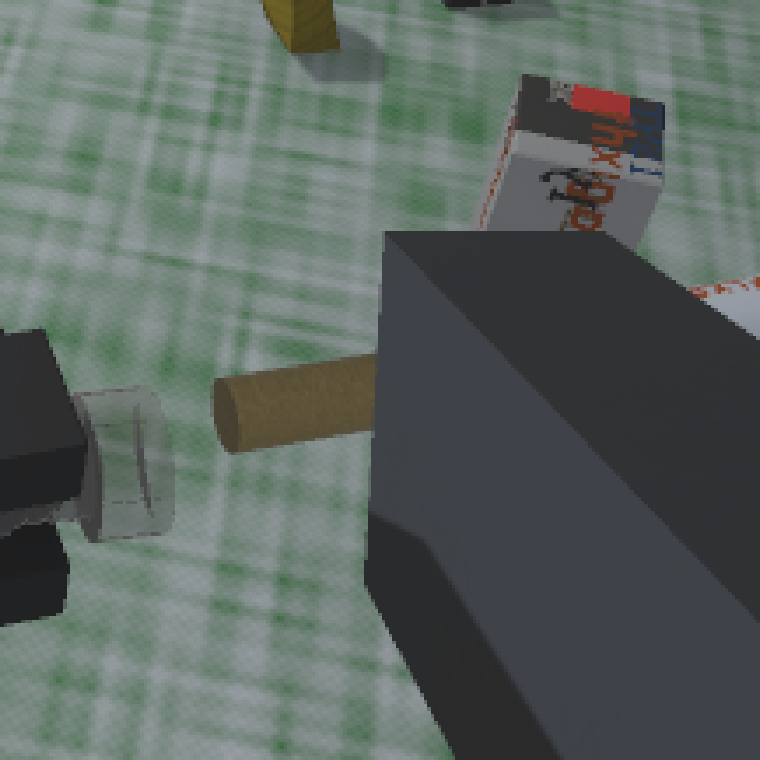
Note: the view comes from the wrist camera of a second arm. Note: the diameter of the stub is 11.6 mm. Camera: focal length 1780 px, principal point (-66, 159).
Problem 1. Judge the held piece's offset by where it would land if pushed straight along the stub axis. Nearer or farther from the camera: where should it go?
nearer

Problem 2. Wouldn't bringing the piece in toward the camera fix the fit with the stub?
Yes

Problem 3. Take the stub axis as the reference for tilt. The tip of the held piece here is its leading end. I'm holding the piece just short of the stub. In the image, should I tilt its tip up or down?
Up

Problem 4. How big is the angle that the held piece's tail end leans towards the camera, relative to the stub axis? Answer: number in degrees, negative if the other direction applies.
-2
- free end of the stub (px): (225, 416)
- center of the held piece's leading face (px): (154, 459)
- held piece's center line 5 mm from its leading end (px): (122, 463)
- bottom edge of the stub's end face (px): (232, 454)
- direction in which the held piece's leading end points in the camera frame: [0.98, -0.09, 0.15]
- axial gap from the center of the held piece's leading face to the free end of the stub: 11.0 mm
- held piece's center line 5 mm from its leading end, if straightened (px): (122, 464)
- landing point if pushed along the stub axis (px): (222, 447)
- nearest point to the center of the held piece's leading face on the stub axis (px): (155, 428)
